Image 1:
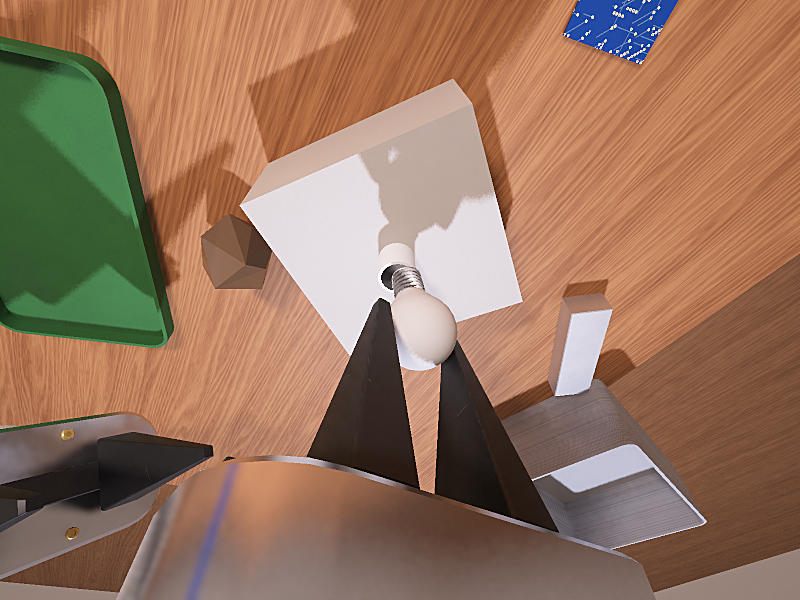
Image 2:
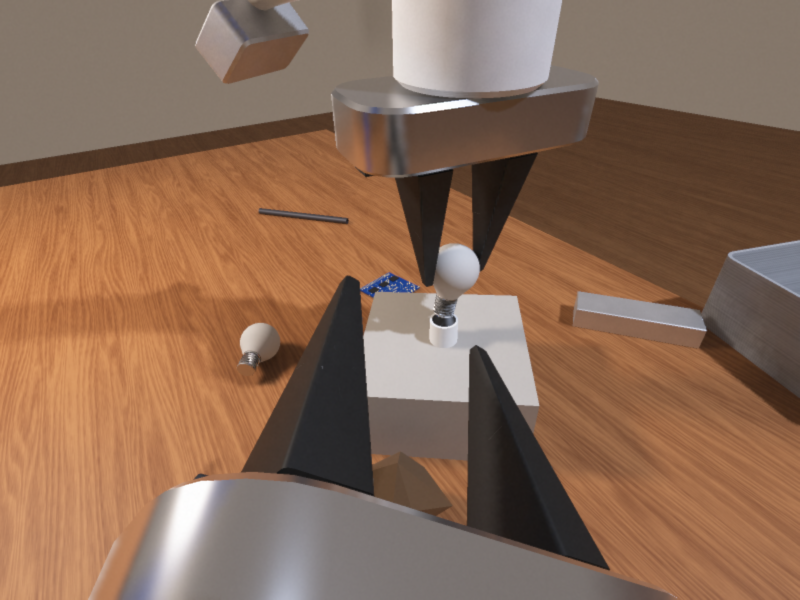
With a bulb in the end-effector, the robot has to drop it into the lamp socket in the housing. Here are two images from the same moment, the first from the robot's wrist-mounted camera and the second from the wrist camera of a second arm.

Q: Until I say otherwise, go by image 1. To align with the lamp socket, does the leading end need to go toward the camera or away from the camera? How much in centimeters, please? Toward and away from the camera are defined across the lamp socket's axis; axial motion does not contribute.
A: Away, 0.20 cm
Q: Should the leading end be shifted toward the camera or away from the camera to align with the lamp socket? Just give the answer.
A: Away
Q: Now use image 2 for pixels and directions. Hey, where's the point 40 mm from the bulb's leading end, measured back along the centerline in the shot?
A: (456, 257)
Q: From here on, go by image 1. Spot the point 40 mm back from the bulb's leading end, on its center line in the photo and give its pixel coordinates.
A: (422, 348)
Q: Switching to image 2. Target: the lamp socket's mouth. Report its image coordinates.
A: (443, 319)
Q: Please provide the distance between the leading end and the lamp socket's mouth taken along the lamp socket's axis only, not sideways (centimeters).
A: 0.25 cm
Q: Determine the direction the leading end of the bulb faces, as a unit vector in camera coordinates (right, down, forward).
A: [-0.14, 0.83, 0.53]
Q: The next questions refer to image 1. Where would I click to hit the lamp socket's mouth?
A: (397, 277)
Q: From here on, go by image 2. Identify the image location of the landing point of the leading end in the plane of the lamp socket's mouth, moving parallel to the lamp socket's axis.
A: (443, 315)
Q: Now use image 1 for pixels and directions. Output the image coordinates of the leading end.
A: (406, 277)
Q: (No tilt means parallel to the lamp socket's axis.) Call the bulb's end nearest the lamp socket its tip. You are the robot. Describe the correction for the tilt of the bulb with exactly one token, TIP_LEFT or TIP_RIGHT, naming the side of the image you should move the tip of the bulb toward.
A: TIP_RIGHT
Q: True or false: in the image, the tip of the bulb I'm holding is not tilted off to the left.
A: False
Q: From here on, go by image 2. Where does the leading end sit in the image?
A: (443, 312)
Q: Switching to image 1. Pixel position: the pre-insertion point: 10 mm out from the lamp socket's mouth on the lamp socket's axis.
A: (398, 291)
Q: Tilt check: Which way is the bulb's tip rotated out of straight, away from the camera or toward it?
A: The tip is rotated 8° toward the camera.
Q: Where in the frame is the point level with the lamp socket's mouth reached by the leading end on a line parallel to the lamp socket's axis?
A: (405, 274)
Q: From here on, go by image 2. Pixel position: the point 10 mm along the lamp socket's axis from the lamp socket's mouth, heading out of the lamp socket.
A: (444, 306)
